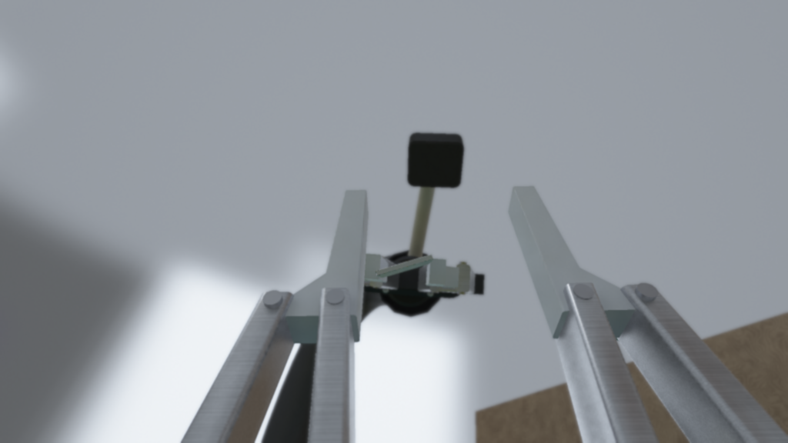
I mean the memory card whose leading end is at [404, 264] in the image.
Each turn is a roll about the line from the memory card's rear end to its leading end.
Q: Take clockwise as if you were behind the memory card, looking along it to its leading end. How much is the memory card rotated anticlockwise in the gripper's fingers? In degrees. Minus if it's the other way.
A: -21
